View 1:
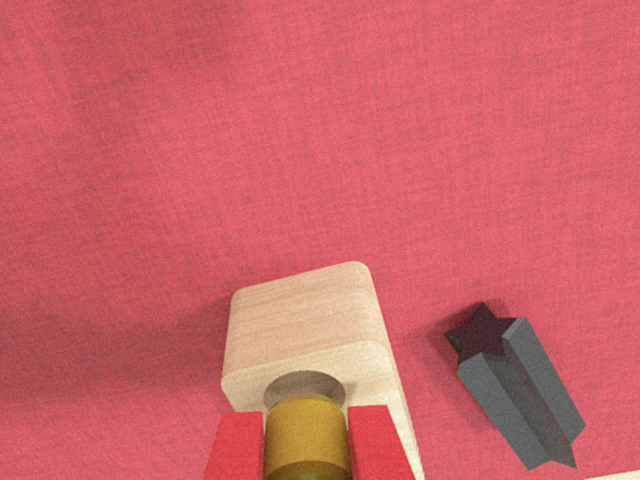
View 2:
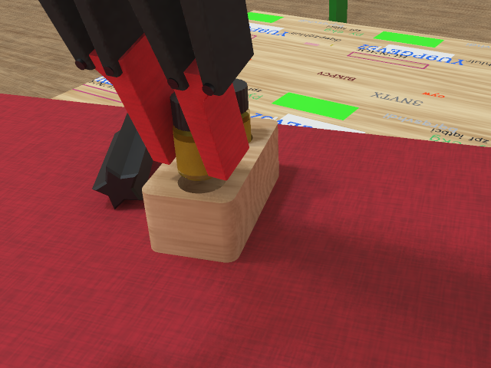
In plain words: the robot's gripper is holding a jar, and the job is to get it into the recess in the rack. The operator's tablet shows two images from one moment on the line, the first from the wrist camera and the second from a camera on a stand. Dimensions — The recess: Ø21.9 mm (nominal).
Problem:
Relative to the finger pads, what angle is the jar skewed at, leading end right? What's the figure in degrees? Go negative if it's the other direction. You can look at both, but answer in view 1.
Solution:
0
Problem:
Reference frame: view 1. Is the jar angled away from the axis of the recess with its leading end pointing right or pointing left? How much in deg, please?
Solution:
0°
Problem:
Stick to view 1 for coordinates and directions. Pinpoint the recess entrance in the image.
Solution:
[304, 398]
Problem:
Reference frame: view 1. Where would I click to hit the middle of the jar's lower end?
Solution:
[305, 413]
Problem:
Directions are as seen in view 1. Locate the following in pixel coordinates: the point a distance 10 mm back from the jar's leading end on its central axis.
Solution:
[306, 448]
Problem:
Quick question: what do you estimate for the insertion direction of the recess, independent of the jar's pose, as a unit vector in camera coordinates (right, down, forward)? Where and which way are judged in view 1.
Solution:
[-0.06, -0.57, 0.82]
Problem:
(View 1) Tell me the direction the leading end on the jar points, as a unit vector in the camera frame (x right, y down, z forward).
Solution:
[-0.06, -0.57, 0.82]
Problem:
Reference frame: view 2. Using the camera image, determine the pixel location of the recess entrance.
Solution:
[201, 180]
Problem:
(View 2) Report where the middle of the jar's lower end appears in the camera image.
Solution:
[200, 171]
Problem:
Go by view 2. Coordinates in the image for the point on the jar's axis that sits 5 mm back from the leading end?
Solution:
[199, 161]
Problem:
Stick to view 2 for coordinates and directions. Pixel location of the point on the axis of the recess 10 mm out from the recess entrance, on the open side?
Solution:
[199, 161]
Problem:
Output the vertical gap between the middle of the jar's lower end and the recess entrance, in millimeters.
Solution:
4.7
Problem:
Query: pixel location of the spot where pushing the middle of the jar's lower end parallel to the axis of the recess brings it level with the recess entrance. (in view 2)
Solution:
[201, 180]
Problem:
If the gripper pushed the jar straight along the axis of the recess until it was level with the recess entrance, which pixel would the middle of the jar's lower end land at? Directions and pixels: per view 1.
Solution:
[304, 397]
